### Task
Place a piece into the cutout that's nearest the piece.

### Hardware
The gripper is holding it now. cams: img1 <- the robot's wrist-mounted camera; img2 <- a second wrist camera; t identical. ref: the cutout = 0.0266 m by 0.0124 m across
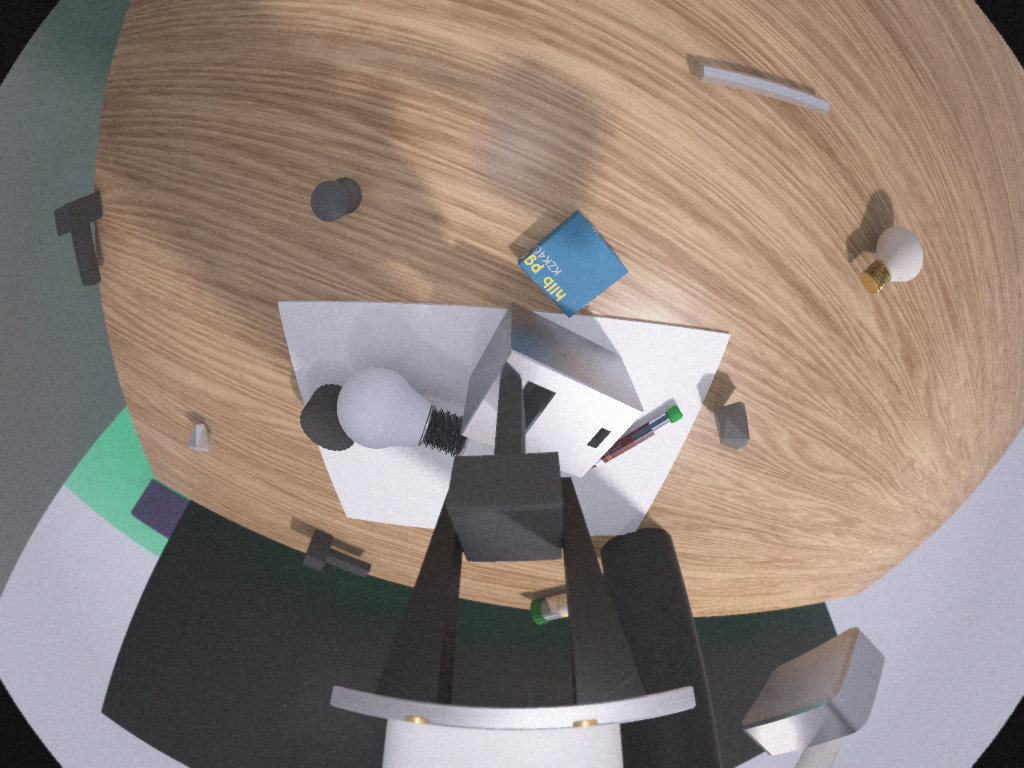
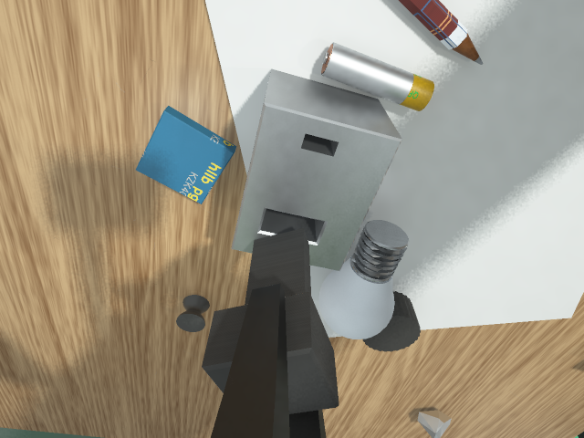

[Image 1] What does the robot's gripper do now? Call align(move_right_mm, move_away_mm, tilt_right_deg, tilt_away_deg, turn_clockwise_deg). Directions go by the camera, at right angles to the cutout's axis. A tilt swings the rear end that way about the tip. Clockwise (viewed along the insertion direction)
align(6.0, 6.4, 1, 0, 32)
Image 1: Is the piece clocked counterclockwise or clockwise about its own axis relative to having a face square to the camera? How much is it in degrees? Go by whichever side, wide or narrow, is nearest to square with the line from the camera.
6° counterclockwise
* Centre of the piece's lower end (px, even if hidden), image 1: (513, 398)
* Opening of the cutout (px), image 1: (526, 409)
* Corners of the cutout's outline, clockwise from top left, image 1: (528, 382), (553, 393), (524, 432), (501, 423)
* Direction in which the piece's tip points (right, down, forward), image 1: [0.01, -0.57, 0.82]
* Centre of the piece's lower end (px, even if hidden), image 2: (281, 240)
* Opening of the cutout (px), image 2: (292, 227)
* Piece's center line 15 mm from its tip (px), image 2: (280, 263)
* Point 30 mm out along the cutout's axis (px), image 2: (291, 274)
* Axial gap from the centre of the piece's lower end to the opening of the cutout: 0.3 mm
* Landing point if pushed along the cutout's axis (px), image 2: (281, 240)
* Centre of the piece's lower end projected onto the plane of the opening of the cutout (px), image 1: (513, 398)
